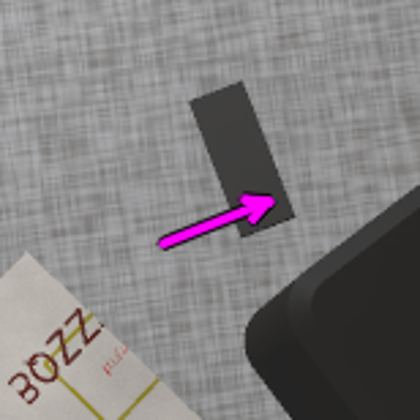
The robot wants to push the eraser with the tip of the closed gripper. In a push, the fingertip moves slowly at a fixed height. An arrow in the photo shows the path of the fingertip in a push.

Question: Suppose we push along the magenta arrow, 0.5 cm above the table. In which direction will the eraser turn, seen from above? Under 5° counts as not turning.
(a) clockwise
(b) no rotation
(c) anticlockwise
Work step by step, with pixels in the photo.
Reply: The push goes from [163, 243] to [268, 201].
In the photo, it goes mostly right.
The center of mass is at [242, 159].
The push's line passes below the center of mass.
Pushing right, below the center of mass, turns it counterclockwise.
Answer: c
